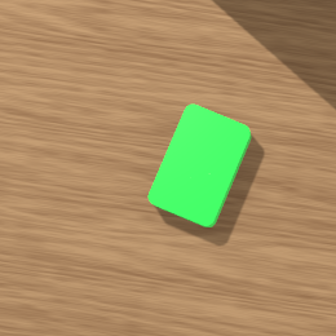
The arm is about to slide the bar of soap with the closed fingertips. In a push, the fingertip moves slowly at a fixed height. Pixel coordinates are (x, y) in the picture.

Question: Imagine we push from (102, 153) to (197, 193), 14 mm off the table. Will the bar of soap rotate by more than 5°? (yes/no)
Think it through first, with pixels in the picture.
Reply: In the picture, it goes mostly right.
The center of mass is at (200, 166).
The push's line passes below the center of mass.
Pushing right, below the center of mass, turns it counterclockwise.
Answer: yes
